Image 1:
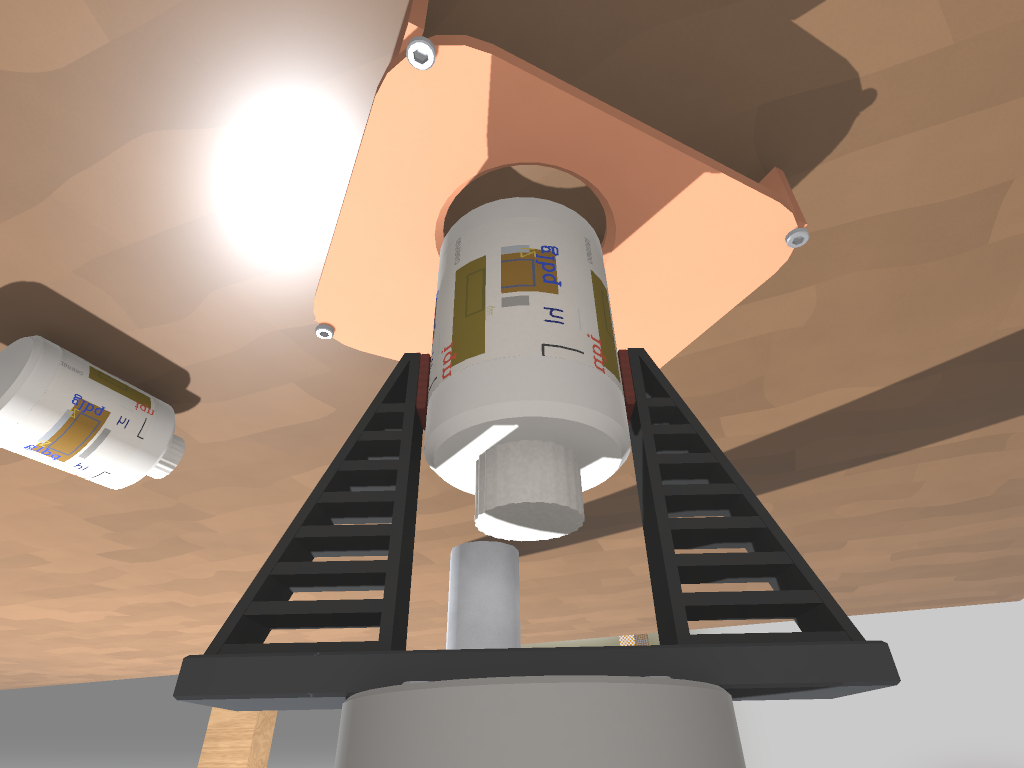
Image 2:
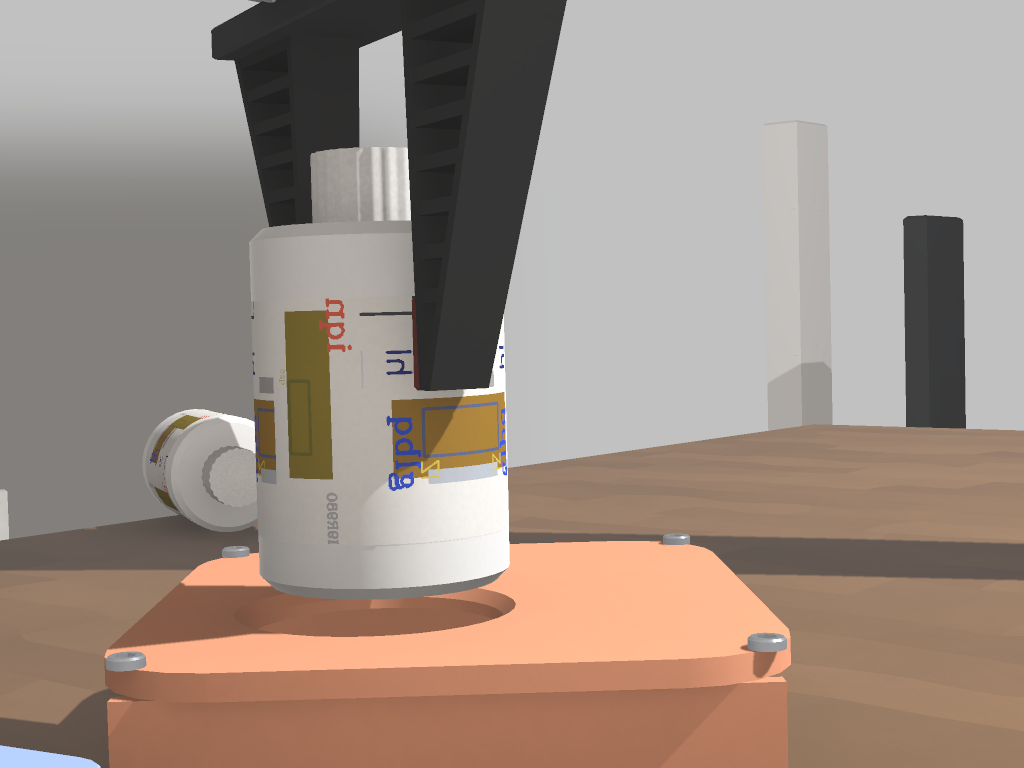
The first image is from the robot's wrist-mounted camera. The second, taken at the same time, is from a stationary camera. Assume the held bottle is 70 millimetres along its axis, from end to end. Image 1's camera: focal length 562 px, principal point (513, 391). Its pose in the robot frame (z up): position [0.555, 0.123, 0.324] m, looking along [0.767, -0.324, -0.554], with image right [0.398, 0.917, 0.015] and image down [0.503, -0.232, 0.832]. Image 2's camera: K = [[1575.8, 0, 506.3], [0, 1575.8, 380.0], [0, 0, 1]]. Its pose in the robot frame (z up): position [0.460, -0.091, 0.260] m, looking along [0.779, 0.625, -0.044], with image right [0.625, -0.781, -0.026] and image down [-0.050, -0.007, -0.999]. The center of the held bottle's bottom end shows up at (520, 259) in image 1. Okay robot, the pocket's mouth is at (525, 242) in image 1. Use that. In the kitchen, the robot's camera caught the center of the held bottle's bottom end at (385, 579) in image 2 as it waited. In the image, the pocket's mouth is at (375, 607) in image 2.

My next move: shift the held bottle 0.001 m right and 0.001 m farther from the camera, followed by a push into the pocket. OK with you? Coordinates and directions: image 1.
No. That move goes the wrong way. Shift the held bottle 0.001 m right and 0.001 m closer to the camera. Then guide it straight in.
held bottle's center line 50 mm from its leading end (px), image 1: (526, 431)
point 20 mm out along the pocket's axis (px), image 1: (527, 300)
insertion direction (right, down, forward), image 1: [-0.01, -0.83, 0.55]
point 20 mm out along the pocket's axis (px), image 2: (372, 486)
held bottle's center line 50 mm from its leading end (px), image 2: (377, 274)
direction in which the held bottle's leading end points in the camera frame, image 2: [0.03, 1.00, 0.04]
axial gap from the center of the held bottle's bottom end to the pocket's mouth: 0.005 m
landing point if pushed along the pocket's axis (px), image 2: (386, 608)
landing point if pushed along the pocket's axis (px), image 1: (520, 246)
